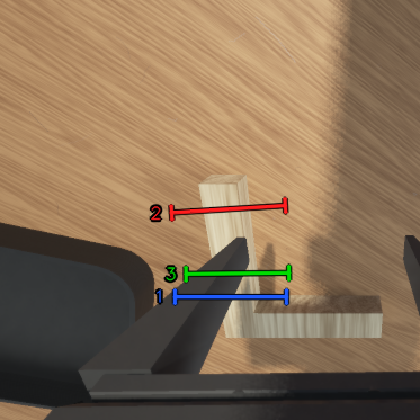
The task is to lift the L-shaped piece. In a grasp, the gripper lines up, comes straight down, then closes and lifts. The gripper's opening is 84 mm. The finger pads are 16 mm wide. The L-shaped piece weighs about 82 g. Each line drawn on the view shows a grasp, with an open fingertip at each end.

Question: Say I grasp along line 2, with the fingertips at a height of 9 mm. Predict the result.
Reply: It's held firmly, and lifts cleanly.
